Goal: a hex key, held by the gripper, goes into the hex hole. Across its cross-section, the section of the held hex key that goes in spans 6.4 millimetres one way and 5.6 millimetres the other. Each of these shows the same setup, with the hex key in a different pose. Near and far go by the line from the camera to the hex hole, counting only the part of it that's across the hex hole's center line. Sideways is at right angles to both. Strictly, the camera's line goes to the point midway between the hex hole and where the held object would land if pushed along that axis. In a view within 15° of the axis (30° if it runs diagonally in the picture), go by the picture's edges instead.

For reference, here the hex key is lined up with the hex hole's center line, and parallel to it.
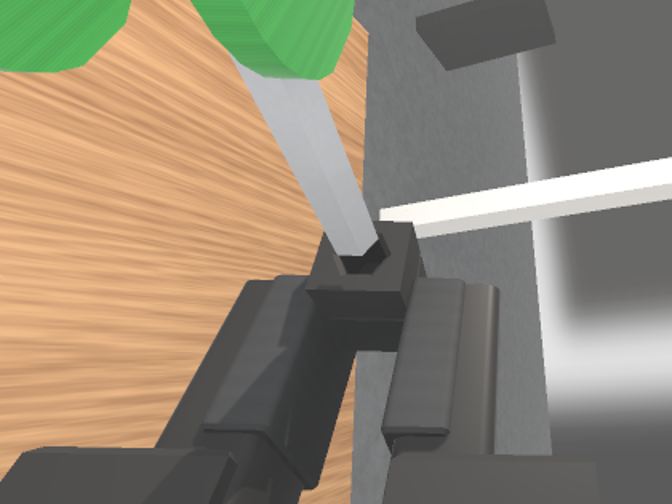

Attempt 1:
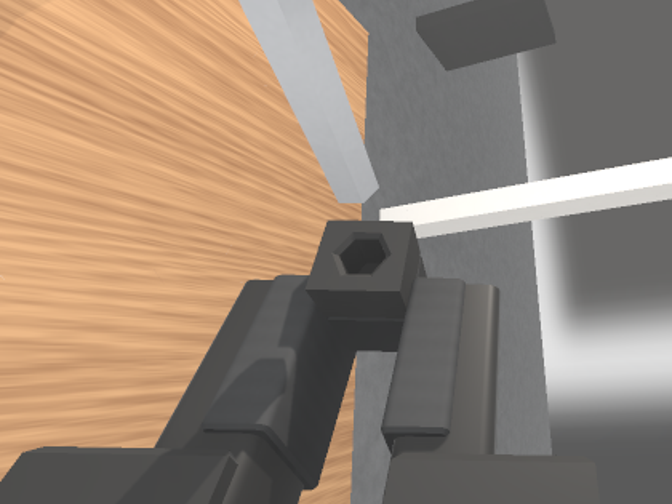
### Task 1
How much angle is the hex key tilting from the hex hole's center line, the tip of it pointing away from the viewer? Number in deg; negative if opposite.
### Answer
2
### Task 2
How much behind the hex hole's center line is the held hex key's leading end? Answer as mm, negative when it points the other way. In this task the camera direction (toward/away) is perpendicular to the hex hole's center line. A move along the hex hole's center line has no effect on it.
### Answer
5.0
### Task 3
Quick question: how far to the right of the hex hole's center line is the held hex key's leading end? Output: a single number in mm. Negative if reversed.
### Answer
2.7

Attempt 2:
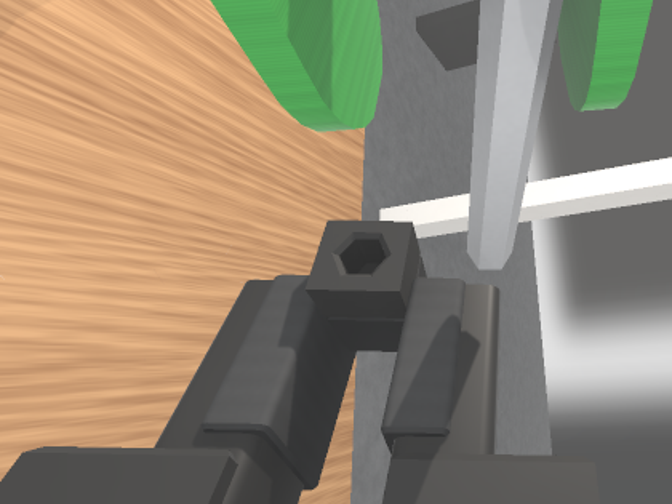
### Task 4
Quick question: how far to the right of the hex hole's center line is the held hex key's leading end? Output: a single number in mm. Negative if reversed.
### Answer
17.2

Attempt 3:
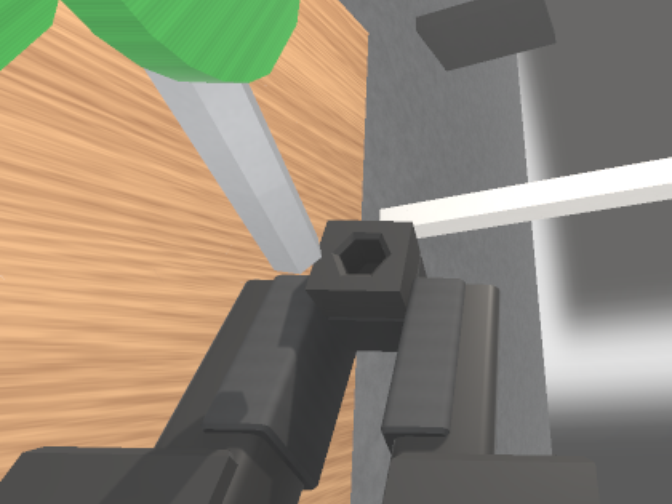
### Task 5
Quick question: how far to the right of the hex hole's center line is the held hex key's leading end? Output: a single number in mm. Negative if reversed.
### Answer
-7.0

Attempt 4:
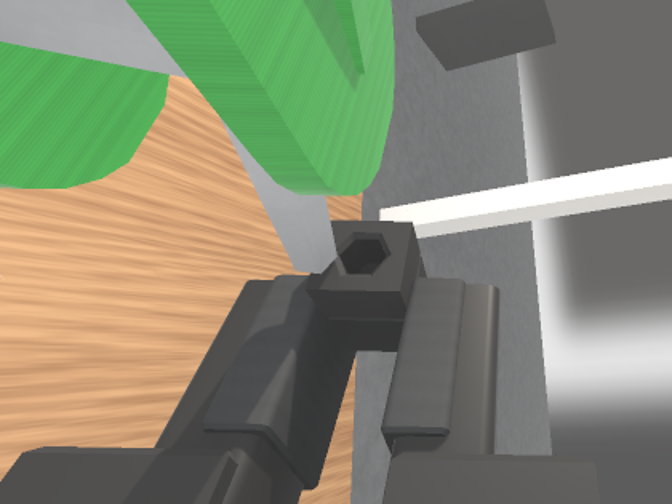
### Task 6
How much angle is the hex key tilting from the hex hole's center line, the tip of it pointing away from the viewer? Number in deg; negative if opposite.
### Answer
18
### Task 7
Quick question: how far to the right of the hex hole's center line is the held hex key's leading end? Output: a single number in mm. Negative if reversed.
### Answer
-5.6

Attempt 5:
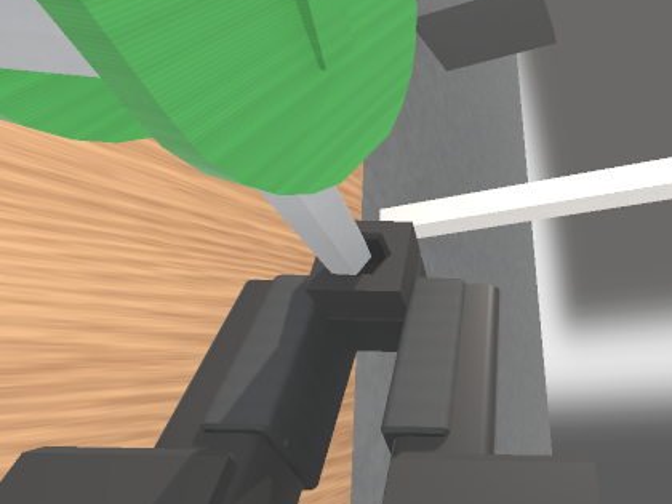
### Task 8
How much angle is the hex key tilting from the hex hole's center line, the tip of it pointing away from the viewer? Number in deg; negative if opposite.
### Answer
14
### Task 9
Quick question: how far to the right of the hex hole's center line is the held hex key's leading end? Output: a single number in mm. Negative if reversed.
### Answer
-1.7

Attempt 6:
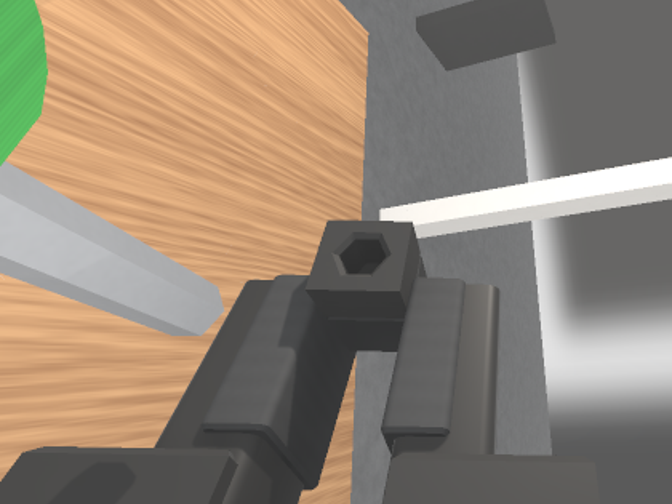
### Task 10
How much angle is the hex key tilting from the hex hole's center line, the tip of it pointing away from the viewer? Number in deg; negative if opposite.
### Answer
6
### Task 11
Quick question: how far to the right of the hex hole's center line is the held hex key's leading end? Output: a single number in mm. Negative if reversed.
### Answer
-18.7

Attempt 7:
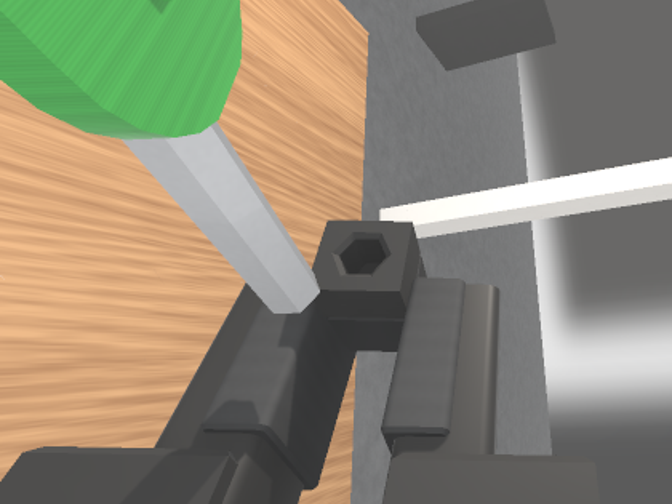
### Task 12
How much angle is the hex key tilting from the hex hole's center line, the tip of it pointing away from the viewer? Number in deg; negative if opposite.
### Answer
-4
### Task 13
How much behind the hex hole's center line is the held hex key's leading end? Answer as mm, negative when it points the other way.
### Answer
-3.6
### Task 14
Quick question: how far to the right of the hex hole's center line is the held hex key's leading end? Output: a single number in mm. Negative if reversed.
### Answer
-9.4
